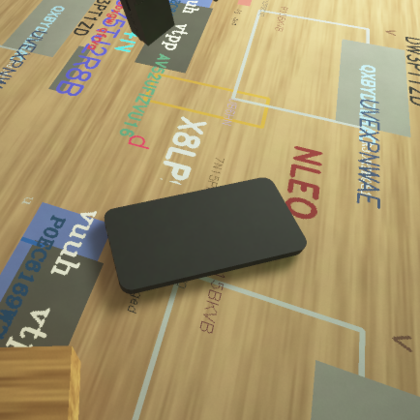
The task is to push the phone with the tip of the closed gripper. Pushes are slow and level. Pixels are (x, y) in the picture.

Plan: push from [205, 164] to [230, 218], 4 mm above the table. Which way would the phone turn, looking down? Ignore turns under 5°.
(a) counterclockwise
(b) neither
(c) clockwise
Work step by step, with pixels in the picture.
In the picture, it goes mostly down.
The center of mass is at [201, 231].
The push's line passes right of the center of mass.
Pushing down, right of the center of mass, turns it clockwise.
Answer: c
